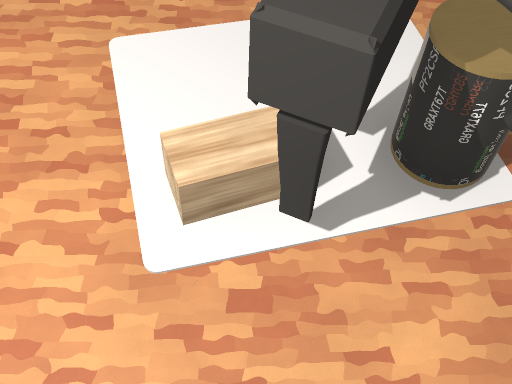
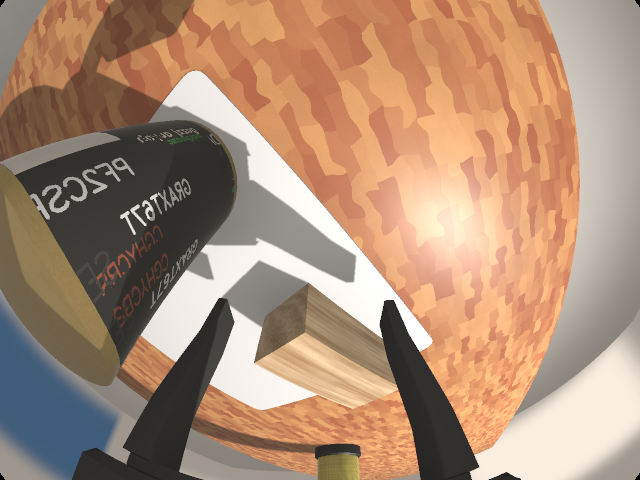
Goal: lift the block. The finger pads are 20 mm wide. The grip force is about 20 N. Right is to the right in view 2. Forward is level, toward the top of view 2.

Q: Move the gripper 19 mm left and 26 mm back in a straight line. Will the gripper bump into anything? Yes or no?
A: Yes
